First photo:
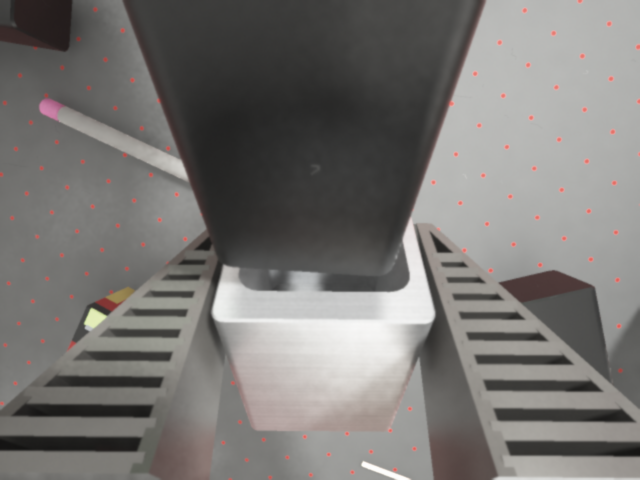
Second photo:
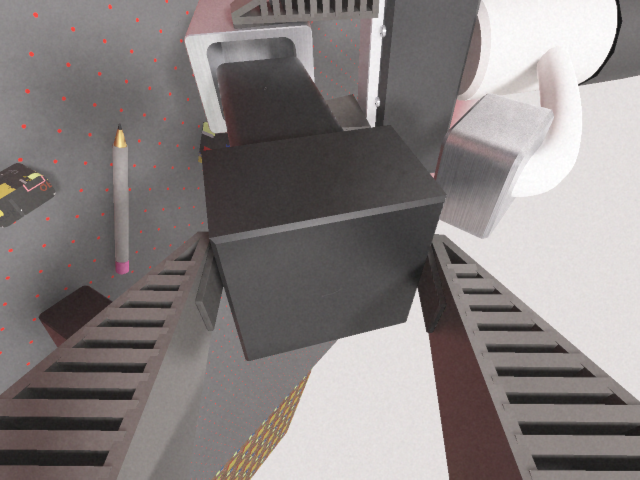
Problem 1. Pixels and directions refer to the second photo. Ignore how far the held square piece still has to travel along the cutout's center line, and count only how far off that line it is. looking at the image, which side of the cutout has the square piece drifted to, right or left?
right
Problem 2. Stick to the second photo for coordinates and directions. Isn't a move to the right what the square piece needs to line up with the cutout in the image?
No
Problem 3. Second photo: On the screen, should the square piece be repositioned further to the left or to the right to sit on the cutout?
It should be repositioned further to the left.
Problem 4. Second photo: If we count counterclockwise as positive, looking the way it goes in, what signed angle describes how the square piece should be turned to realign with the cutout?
3°
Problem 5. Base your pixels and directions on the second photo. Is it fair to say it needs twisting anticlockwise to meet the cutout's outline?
Yes
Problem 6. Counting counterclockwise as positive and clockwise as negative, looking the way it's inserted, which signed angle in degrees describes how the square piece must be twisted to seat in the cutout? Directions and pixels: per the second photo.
3°
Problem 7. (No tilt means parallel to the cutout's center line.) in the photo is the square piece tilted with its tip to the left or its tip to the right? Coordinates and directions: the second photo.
left
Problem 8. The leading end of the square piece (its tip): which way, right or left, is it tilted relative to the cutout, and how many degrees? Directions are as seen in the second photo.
Left, 9°
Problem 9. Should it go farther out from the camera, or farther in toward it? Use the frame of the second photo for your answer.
Farther in toward the camera, 3.0 mm.
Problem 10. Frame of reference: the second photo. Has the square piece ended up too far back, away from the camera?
Yes
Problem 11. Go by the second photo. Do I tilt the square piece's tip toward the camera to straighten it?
Yes.
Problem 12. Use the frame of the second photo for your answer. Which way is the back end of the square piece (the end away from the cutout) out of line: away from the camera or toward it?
Toward it
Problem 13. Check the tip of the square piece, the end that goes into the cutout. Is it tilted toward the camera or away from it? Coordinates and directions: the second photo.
Away from it
